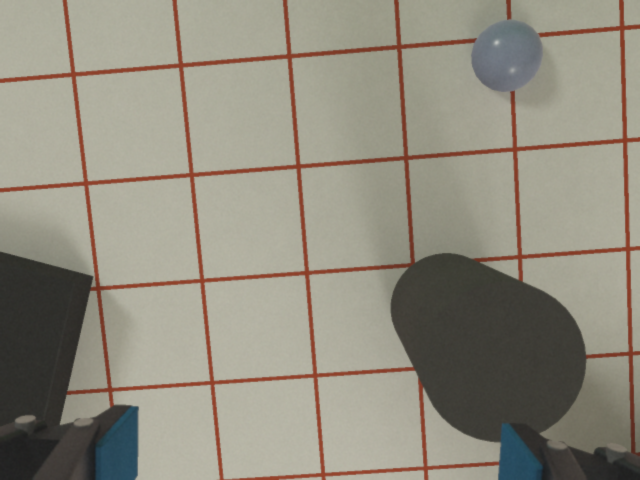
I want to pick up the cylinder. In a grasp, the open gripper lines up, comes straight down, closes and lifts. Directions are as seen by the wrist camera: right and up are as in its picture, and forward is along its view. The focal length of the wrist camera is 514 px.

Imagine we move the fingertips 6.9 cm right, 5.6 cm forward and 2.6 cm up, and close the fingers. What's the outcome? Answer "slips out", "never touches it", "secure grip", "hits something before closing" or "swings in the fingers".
secure grip

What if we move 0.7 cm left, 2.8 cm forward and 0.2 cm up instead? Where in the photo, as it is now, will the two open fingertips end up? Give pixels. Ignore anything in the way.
(146, 403) and (450, 417)
